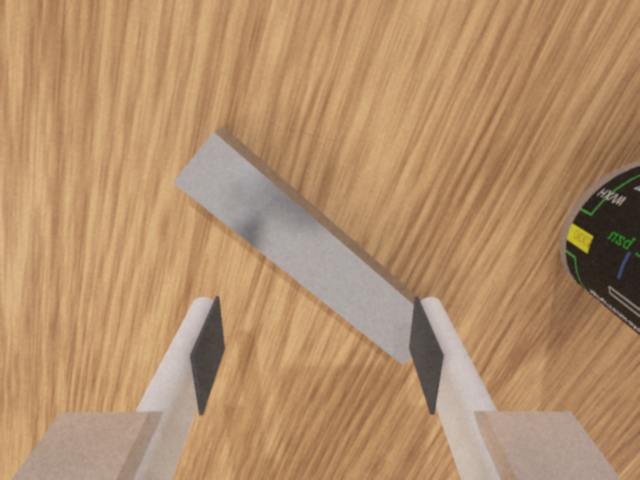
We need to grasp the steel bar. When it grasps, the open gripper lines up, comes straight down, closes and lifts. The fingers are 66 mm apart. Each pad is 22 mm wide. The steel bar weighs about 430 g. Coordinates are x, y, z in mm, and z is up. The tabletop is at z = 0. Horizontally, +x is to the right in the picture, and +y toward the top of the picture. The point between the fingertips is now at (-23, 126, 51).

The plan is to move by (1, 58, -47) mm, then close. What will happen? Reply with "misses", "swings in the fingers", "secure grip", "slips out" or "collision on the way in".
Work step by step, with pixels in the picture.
Open fingertips: (237, 132) and (402, 132)
Their height above the table: 4 mm
Way in: a finger hits the steel bar at (229, 145).
Answer: collision on the way in

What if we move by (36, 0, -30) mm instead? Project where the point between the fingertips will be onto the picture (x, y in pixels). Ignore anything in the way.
(403, 280)

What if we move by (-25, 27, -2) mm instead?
(240, 251)
